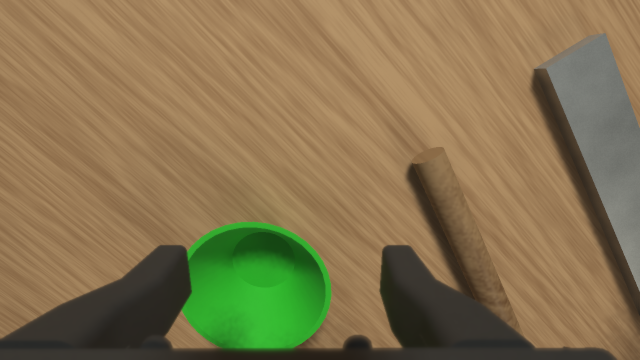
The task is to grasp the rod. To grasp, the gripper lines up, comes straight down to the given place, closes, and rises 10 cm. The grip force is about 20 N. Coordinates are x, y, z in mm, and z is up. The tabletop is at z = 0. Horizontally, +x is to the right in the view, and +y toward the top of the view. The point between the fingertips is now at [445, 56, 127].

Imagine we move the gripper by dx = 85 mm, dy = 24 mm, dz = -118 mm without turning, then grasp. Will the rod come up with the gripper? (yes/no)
no

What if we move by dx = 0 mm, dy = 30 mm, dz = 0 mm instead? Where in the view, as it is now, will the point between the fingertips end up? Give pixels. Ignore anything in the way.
[282, 182]

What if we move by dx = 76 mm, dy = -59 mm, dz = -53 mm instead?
[444, 315]
